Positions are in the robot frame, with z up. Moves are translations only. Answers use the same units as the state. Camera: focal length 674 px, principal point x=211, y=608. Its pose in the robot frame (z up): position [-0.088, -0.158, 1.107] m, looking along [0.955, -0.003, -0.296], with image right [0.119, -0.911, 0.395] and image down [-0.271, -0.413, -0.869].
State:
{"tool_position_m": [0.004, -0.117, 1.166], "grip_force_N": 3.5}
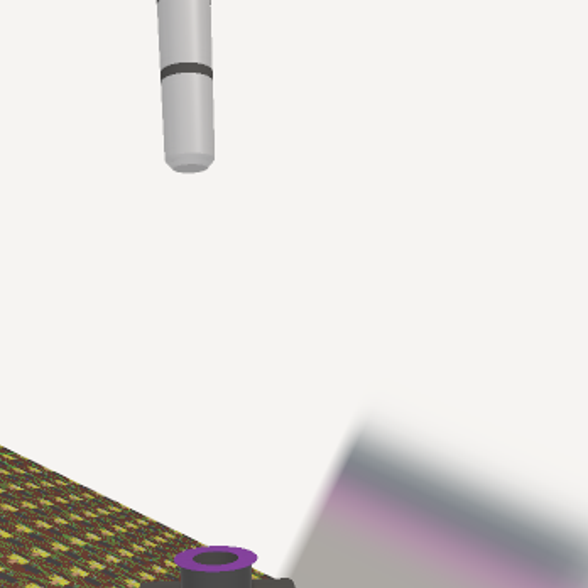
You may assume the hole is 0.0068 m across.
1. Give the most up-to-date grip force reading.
3.5 N
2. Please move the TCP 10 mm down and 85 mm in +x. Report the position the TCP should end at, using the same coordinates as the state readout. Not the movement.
[0.089, -0.117, 1.156]
